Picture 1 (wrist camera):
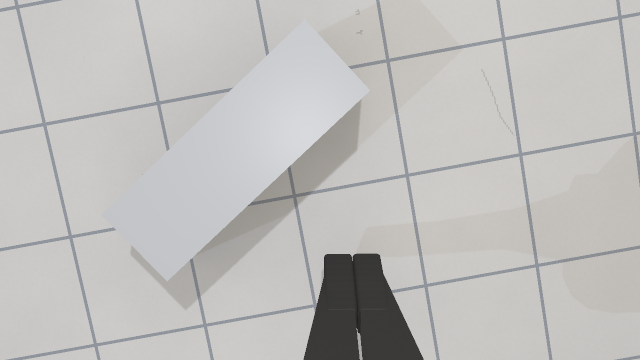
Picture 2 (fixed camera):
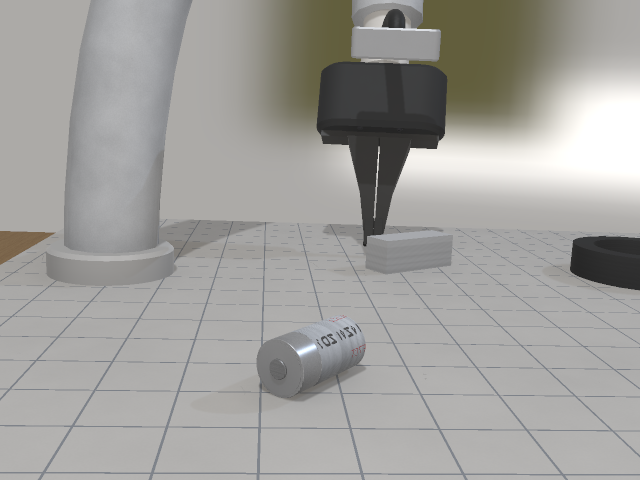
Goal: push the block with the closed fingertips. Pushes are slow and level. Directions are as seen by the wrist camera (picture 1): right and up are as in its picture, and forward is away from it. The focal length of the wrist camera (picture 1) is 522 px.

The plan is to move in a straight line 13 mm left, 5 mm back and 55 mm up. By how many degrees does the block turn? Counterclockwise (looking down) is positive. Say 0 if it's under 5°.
28

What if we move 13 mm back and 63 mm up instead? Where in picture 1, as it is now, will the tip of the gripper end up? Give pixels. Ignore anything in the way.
(354, 39)
